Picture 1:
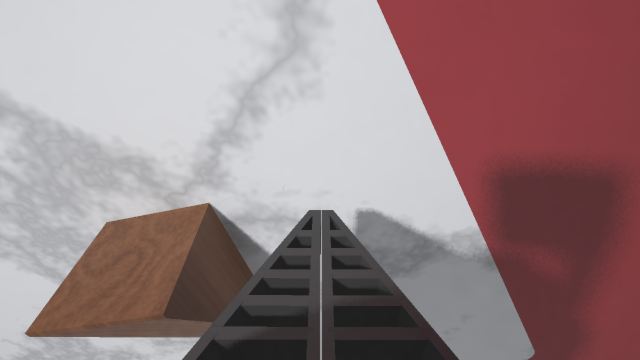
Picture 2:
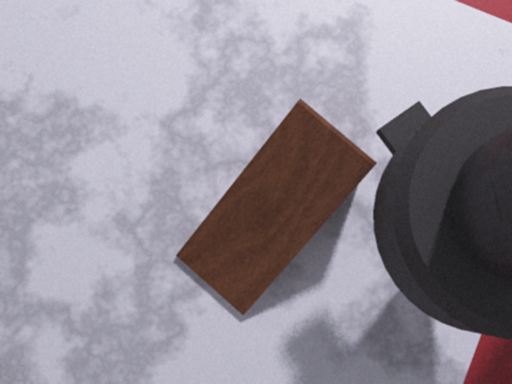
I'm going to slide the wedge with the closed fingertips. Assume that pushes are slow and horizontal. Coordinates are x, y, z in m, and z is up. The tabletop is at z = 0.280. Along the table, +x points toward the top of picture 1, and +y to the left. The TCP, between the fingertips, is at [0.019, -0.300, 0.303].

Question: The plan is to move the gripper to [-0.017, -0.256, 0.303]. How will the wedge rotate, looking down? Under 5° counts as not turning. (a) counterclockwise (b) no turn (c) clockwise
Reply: b

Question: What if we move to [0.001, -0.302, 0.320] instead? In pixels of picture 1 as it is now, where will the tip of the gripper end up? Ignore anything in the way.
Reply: [324, 310]

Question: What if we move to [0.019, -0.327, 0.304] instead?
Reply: [408, 231]
